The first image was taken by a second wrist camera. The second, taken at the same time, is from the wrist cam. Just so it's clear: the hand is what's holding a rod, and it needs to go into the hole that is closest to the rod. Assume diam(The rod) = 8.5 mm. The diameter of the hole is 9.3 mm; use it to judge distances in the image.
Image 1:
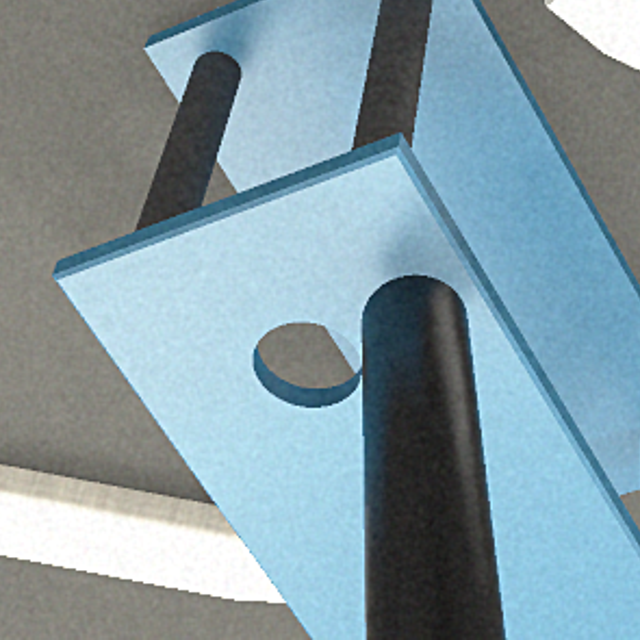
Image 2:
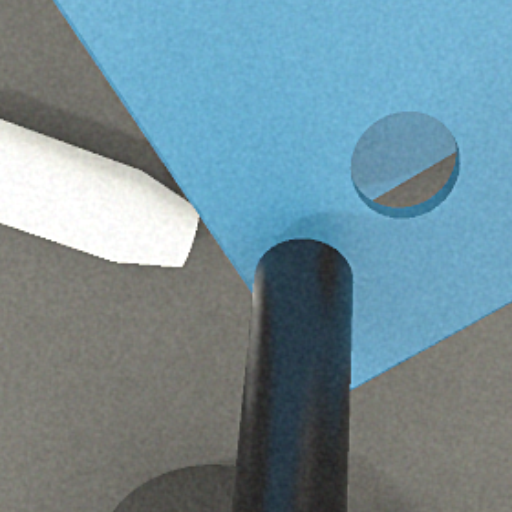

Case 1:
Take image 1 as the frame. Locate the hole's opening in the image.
(307, 365)
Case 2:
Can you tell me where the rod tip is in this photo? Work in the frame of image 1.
(414, 322)
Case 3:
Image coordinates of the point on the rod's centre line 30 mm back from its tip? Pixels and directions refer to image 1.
(431, 572)
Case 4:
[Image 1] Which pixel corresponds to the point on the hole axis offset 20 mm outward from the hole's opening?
(270, 552)
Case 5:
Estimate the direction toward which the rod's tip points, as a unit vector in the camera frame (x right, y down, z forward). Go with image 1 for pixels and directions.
[0.00, -0.29, 0.96]
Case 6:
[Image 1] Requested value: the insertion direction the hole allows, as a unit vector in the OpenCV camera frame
[0.12, -0.45, 0.89]
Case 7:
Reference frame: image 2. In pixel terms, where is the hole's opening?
(405, 166)
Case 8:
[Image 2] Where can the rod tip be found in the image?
(303, 280)
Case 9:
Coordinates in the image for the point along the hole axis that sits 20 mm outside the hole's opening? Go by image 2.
(438, 271)
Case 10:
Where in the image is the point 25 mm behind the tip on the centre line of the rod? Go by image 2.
(291, 481)
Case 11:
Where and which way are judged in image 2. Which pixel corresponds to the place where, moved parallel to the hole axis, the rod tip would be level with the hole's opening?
(301, 264)
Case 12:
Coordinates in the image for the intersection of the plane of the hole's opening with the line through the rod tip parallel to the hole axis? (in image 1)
(417, 296)
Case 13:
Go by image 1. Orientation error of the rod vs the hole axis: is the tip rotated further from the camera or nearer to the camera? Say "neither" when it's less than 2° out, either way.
further
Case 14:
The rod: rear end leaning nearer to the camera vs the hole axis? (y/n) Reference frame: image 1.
yes
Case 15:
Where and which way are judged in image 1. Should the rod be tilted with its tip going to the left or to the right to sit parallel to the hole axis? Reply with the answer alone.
right
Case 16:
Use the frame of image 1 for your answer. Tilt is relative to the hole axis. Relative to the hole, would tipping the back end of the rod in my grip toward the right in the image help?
No
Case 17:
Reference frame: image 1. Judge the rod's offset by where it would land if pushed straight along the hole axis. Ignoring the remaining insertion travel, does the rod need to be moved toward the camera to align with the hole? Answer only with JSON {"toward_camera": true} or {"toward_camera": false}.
{"toward_camera": false}
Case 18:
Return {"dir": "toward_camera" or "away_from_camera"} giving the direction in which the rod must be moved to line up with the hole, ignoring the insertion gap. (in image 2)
{"dir": "toward_camera"}
